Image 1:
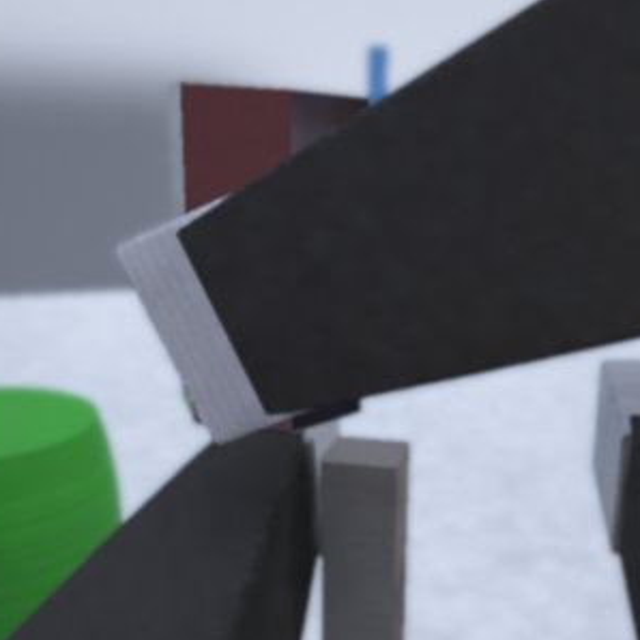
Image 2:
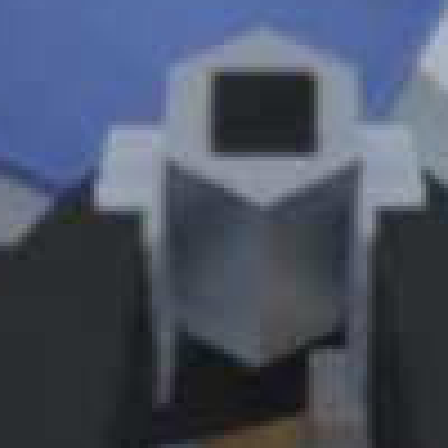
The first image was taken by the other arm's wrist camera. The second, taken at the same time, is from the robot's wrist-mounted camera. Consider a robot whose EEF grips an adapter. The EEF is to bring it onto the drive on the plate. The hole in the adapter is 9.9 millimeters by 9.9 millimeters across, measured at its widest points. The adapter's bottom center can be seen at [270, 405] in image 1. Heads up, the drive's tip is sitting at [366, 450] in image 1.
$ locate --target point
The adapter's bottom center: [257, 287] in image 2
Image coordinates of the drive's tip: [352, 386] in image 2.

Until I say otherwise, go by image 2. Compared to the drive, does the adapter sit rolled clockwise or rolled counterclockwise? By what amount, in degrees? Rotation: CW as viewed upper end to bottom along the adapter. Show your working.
Across its bottom, its midline runs from [179, 286] to [336, 287]
Matched to the drive, that would run from [179, 287] to [336, 287]
So it's rolled about 0°
=> 0°
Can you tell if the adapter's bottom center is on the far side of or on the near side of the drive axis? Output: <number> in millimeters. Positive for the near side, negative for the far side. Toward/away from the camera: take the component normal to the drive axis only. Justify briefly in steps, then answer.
Image 2: bottom at [257, 287], drive at [352, 386]
Image 1: bottom at [270, 405], drive at [366, 450]
Let g be the gap along the axis, d the offset away from image 2's camera, and s the offset to the right in image 2
s ≈ -11.4 mm
In image 2 it looks 9.4 mm out along the axis: 0.44 g + 0.89 d + 0.08 s = 9.4
In image 1 it looks 4.9 mm out along the axis: 0.94 g + 0.11 d + 0.33 s = 4.9
Solving: g = 8.3 mm, d = 7.5 mm
=> -7.5
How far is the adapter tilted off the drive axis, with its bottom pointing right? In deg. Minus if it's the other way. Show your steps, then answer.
Bottom at [257, 287]
30 mm back along its center line: [263, 125]
If it were straight, that would be at [257, 122]
The difference has a component of 5.9 px right
At about 10.87 px/mm, that's 5.9 / 10.87 = 0.5 mm
Its upper end leans asin(0.5 / 30) = 1° that way, so its bottom points left
=> -1
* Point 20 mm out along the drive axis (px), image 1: [367, 288]
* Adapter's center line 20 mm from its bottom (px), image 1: [268, 218]
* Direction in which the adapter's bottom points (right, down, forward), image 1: [-0.06, 0.94, 0.32]
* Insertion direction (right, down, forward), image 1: [-0.05, 0.94, 0.34]
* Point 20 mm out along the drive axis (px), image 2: [364, 299]
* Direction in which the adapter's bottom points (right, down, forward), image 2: [-0.02, 0.52, 0.85]
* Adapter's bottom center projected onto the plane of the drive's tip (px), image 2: [257, 323]
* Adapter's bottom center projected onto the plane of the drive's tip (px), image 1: [272, 477]
